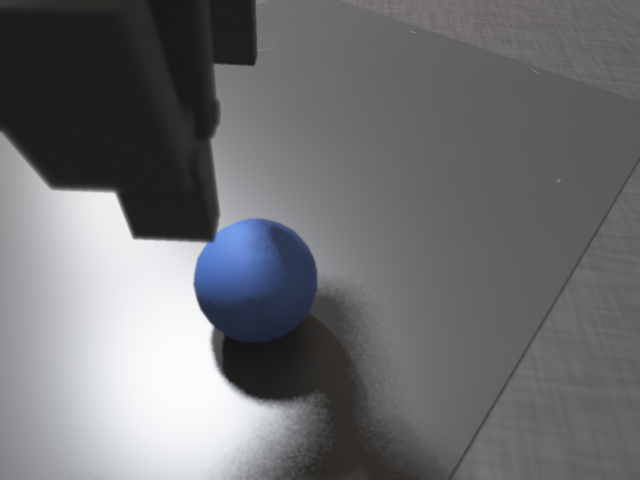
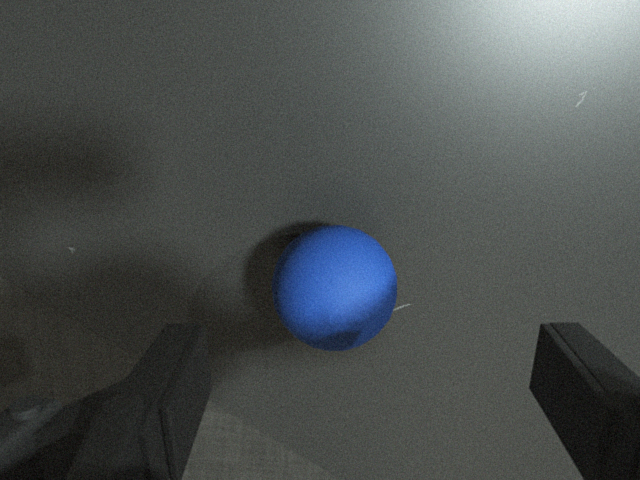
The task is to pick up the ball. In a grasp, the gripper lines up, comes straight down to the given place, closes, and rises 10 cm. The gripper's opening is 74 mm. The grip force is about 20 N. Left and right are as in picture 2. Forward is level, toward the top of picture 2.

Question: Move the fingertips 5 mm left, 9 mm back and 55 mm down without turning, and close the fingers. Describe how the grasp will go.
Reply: It's held firmly, and lifts cleanly.

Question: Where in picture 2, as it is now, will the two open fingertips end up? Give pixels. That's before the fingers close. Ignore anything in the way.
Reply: [232, 282] and [450, 282]
